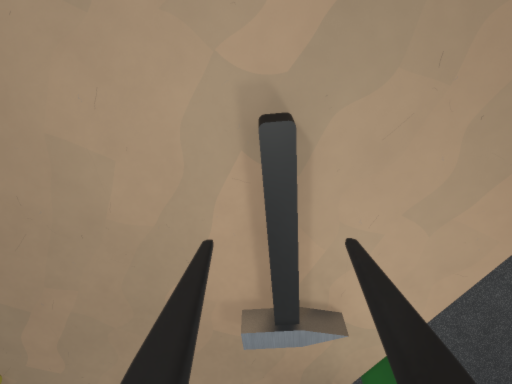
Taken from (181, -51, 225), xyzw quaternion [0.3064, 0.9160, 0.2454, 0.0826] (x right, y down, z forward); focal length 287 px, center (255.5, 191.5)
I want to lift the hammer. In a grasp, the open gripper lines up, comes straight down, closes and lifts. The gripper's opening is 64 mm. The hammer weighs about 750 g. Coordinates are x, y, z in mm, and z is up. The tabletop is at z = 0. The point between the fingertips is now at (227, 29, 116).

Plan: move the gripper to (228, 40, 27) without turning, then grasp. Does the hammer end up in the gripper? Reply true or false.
false

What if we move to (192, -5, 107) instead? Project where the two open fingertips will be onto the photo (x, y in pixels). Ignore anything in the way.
(225, 143) and (374, 142)

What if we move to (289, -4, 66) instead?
(118, 206) and (216, 205)

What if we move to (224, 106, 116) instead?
(303, 321) and (411, 320)
